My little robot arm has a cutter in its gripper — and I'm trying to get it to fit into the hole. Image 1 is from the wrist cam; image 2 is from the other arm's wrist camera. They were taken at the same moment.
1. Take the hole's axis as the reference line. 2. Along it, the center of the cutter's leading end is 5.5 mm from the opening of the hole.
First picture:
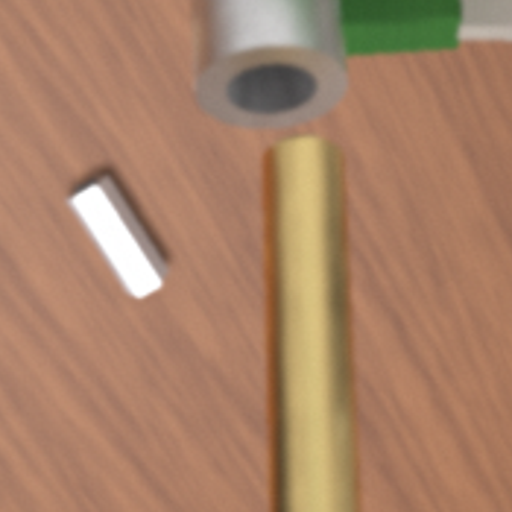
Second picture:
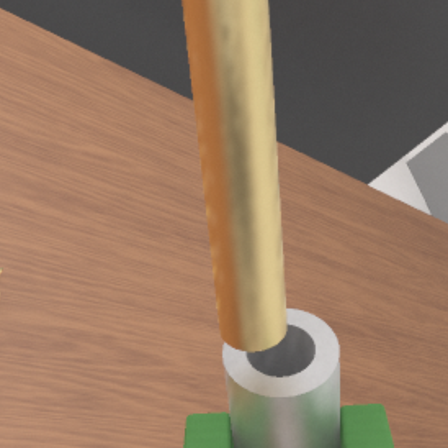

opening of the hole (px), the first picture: (271, 89)
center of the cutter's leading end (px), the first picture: (302, 151)
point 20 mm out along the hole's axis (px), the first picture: (287, 275)
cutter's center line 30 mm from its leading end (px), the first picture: (312, 444)
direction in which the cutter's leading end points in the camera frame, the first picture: [-0.02, -0.94, 0.35]
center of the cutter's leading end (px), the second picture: (253, 332)
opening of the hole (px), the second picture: (280, 349)
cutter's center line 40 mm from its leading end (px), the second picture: (225, 7)
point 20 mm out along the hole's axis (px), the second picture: (271, 221)
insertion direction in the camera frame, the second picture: [0.07, 0.88, 0.47]
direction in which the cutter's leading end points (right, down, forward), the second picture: [0.07, 0.91, 0.42]
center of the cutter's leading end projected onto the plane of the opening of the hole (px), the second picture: (256, 365)
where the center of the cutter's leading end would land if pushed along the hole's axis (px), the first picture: (298, 103)
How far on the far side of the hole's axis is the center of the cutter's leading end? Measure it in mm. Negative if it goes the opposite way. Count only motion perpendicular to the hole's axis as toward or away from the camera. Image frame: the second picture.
-2.3
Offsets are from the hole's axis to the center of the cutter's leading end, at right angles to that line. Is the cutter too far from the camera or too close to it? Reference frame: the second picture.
Too close to the camera, by 2.3 mm.
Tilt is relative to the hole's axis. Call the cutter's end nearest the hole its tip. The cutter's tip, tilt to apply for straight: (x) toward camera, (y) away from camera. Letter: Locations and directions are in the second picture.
y
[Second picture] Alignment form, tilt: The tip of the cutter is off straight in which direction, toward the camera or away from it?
The tip is off straight by 3° toward the camera.
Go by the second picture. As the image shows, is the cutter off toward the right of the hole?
No
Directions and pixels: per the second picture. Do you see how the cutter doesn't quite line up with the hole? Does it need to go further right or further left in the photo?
It needs to go further right.
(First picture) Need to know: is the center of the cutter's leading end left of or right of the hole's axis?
right
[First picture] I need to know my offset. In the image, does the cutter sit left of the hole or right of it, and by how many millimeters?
Right of it, 2.5 mm
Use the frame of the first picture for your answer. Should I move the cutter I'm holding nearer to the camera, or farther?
I should move it nearer.
